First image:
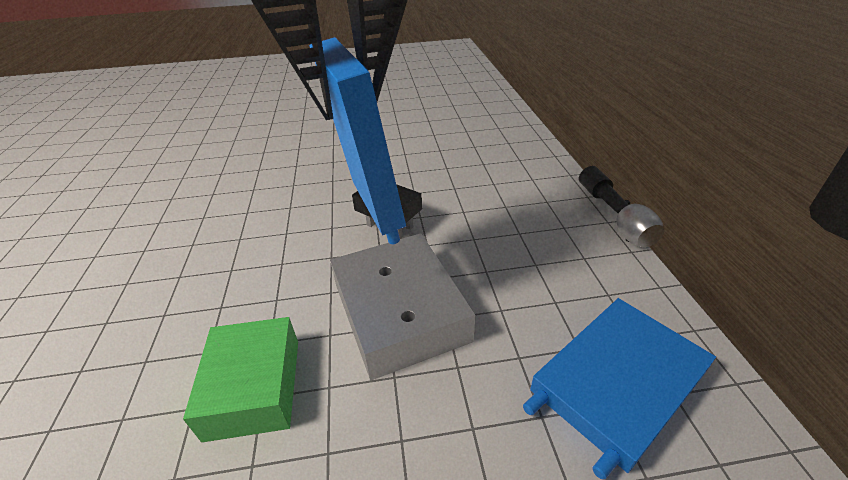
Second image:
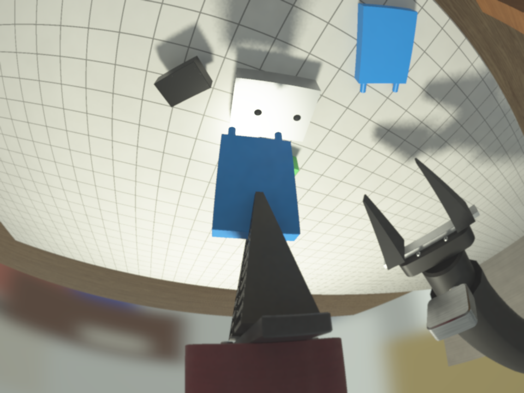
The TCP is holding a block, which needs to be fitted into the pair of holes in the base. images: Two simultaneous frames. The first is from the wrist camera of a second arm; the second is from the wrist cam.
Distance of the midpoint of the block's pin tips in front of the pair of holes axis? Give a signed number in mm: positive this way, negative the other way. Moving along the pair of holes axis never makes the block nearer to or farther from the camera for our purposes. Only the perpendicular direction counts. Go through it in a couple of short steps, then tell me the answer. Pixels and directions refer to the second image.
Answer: The second image: tip at (255, 131), pair of holes at (277, 115)
The first image: tip at (382, 221), pair of holes at (396, 292)
Let g be the gap along the axis, d the offset away from the second image's camera, and s the offset to the right in the second image
s ≈ -18.6 mm
In the second image it looks 8.7 mm out along the axis: 0.56 g + 0.83 d + 0.07 s = 8.7
In the first image it looks 35.3 mm out along the axis: 0.69 g - 0.37 d - 0.62 s = 35.3
Solving: g = 30.0 mm, d = -8.2 mm
Final answer: 8.2

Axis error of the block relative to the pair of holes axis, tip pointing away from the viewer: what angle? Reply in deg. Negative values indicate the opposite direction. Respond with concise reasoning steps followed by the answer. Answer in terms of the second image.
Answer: Tip at (255, 131)
50 mm back along its center line: (255, 189)
If it were straight, that would be at (257, 183)
The difference has a component of 6.4 px away from the viewer
At about 1.09 px/mm, that's 6.4 / 1.09 = 5.9 mm
Its tail end leans asin(5.9 / 50) = 7° that way, so its tip points toward the viewer
Final answer: -7

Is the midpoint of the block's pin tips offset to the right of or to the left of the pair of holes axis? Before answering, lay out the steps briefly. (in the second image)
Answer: Tip at (255, 131), pair of holes at (277, 115)
Gap along the axis ≈ 29.9 mm
Pushed straight in, it lands at (254, 109)
Its miss has a component of 22.6 px to the left
Scale that way ≈ 1.22 px/mm
Offset = 22.6 / 1.22 = 18.5 mm
Final answer: Left

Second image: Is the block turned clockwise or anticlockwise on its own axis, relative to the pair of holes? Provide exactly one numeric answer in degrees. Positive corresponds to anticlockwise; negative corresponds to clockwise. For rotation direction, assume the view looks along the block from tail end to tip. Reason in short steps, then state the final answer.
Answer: Across its tip, its midline runs from (228, 128) to (281, 134)
Matched to the pair of holes, that would run from (228, 128) to (281, 134)
So it's rolled about 0°
Final answer: 0

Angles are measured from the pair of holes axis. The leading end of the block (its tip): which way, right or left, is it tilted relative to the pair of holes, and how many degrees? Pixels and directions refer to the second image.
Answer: Right, 2°
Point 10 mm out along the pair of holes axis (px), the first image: (394, 278)
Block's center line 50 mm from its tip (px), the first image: (356, 129)
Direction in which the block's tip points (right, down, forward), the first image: [0.15, 0.73, 0.66]
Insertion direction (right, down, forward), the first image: [0.04, 0.77, 0.64]
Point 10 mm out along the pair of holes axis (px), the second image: (279, 121)
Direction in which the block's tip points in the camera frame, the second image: [-0.02, -0.86, 0.51]
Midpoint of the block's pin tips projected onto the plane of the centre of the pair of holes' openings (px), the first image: (388, 265)

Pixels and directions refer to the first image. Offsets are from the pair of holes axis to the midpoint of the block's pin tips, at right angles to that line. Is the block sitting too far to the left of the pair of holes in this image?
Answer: Yes

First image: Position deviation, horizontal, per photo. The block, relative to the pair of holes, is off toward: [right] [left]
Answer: Left
